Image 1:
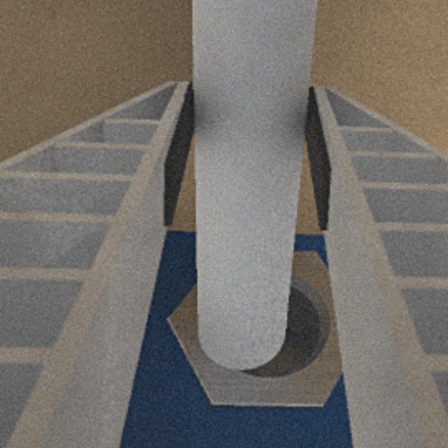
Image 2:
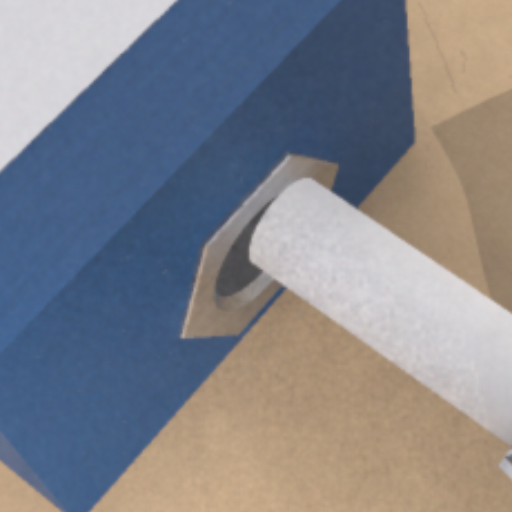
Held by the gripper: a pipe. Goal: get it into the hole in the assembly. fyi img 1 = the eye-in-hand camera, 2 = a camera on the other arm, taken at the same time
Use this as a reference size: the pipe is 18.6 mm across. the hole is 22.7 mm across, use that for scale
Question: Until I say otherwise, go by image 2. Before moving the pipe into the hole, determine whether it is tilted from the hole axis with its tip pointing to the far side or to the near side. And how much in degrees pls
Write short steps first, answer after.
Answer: Tip at (283, 221)
30 mm back along its center line: (413, 311)
If it were straight, that would be at (413, 311)
The difference has a component of 0.0 px to the near side
At about 1.56 px/mm, that's 0.0 / 1.56 = 0.0 mm
Its back end leans asin(0.0 / 30) = 0° that way
So: 0°

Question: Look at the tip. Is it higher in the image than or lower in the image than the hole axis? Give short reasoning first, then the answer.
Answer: Tip at (283, 221), hole at (263, 249)
Gap along the axis ≈ 0.2 mm
Pushed straight in, it lands at (282, 221)
Its miss has a component of 34.4 px toward the top of the picture
Scale that way ≈ 5.54 px/mm
Offset = 34.4 / 5.54 = 6.2 mm
So: Higher
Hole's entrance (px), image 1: (268, 320)
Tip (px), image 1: (242, 329)
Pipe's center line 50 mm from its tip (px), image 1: (248, 164)
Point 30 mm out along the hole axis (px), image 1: (275, 229)
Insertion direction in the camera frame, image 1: [-0.07, 0.79, 0.61]
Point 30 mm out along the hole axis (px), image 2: (393, 341)
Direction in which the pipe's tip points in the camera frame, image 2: [-0.80, -0.51, 0.31]
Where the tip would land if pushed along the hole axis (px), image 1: (242, 329)
